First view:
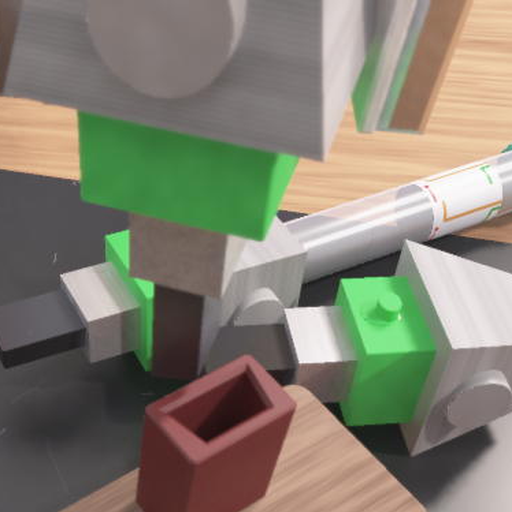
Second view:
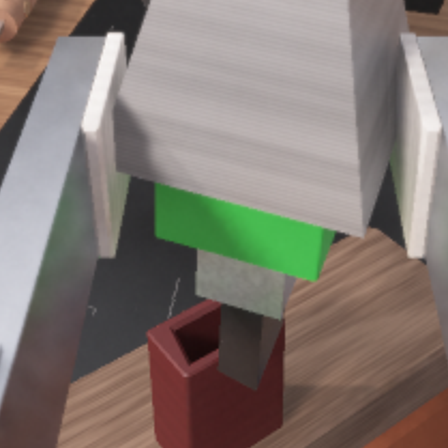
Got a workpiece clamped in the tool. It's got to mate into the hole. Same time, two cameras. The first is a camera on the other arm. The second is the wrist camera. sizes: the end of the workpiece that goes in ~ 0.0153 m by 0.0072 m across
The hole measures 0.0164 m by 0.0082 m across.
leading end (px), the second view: (250, 351)
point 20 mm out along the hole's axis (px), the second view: (214, 238)
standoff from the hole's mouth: 3 mm
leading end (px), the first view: (186, 351)

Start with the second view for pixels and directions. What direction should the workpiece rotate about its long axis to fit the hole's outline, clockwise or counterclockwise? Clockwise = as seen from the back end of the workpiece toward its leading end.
clockwise
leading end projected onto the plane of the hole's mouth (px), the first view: (185, 362)
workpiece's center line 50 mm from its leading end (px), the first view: (209, 42)

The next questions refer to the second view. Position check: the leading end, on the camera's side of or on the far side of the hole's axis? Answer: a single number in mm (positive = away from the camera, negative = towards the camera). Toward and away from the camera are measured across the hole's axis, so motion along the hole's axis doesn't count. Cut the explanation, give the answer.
-9

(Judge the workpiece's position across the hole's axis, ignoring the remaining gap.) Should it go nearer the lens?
No
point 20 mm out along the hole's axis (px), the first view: (242, 318)
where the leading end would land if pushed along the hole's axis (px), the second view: (250, 362)

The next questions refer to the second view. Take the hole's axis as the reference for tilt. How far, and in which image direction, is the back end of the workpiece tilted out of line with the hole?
3° to the right

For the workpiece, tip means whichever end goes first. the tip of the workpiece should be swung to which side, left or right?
right
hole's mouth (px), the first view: (222, 405)
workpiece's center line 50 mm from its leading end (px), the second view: (269, 114)

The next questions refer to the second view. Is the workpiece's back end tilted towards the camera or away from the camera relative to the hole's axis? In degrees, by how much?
towards, 4 deg

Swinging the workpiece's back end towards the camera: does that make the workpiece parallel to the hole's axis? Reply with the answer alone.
no
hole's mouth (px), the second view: (216, 325)

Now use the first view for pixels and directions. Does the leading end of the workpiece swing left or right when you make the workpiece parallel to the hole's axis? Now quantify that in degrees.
left, 4 deg

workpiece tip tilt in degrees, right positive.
4
